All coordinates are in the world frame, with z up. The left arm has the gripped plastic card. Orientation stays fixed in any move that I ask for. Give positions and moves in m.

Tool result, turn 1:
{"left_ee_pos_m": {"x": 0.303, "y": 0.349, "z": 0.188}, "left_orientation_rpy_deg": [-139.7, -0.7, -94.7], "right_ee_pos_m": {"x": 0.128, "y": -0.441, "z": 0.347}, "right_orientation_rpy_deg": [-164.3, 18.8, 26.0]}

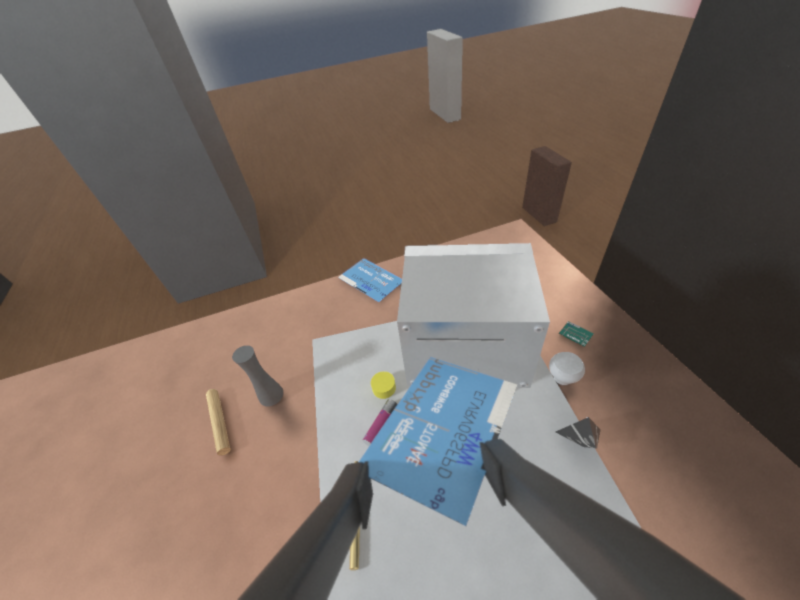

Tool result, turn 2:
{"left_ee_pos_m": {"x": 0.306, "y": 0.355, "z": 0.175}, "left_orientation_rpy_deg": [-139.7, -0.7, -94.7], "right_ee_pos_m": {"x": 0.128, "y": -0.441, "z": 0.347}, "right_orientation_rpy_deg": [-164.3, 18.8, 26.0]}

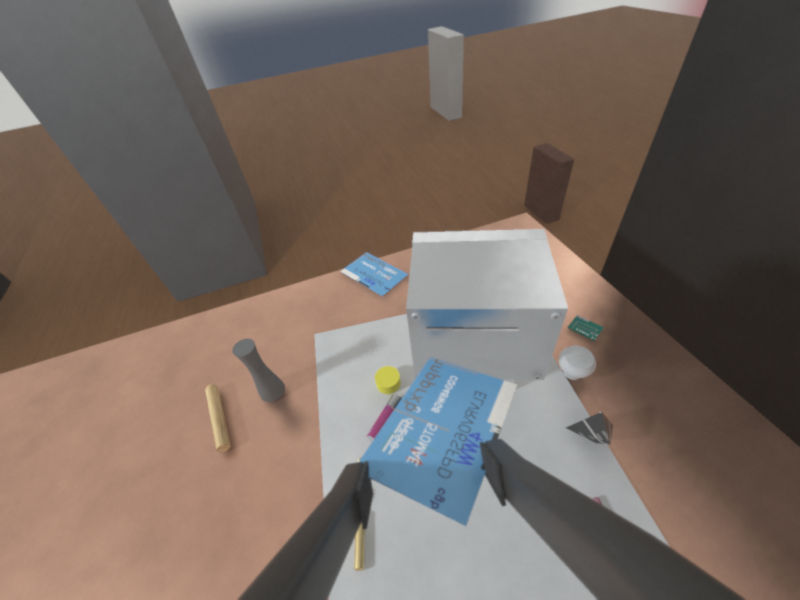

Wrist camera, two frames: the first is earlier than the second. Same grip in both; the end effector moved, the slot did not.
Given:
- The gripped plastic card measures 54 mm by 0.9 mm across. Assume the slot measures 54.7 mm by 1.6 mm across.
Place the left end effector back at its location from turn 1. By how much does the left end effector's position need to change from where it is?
{"x": -0.003, "y": -0.006, "z": 0.013}

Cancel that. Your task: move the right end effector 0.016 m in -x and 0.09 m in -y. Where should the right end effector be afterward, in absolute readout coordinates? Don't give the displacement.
{"x": 0.112, "y": -0.531, "z": 0.347}

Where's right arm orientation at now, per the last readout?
[-164.3, 18.8, 26.0]
